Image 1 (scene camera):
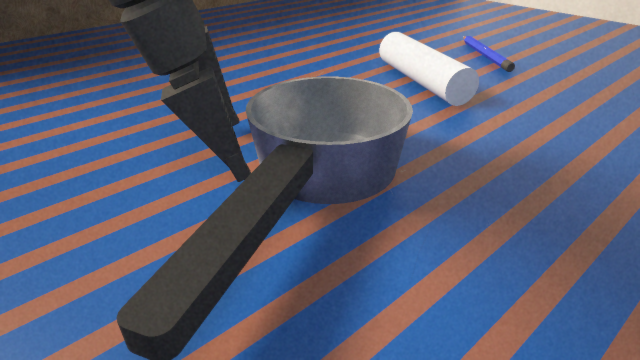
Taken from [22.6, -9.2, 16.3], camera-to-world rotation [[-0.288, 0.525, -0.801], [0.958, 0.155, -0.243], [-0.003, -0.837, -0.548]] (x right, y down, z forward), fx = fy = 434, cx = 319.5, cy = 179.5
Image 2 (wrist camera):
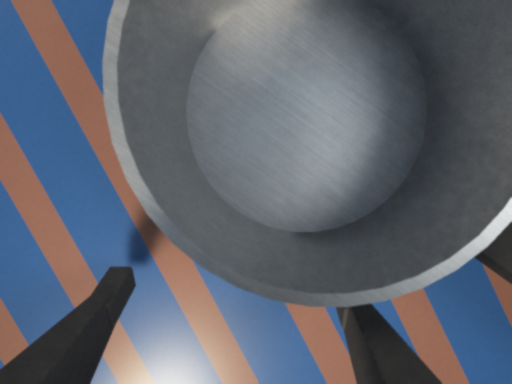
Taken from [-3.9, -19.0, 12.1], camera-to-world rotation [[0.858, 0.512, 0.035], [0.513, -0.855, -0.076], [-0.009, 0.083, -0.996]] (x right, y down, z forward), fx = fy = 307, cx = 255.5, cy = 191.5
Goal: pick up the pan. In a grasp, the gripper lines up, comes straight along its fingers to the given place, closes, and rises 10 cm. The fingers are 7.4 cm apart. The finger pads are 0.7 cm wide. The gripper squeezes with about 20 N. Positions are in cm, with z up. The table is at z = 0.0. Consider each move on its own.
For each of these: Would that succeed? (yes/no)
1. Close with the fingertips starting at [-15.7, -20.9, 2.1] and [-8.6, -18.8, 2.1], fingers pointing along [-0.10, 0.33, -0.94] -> no
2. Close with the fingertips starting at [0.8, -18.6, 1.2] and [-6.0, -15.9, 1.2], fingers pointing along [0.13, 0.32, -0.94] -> no
